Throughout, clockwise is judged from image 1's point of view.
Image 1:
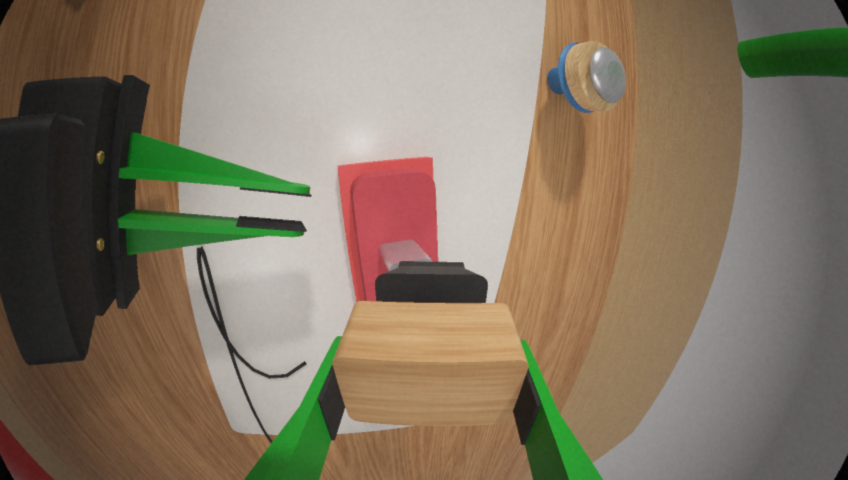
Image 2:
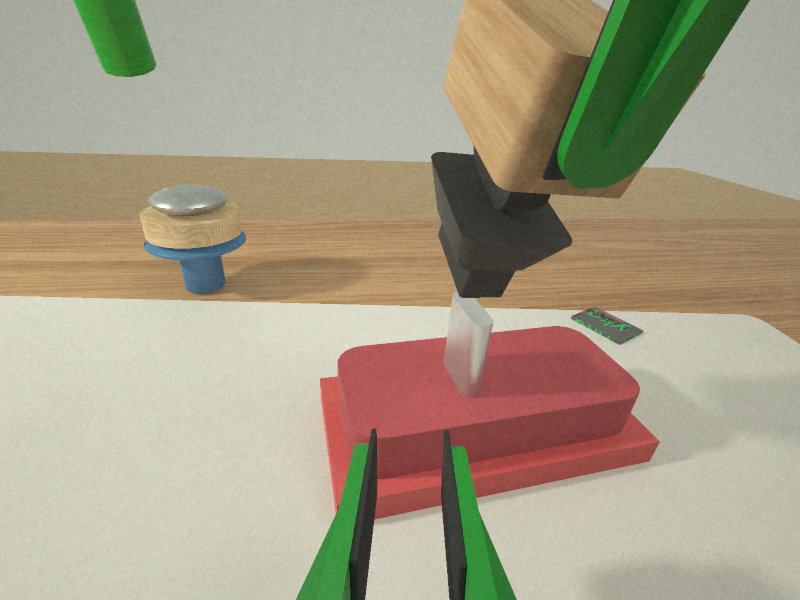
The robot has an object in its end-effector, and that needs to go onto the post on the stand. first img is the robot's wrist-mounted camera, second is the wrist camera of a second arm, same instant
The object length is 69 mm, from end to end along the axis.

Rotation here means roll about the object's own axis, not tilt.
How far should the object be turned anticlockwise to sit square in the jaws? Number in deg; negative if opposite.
0
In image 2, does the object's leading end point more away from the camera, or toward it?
Away
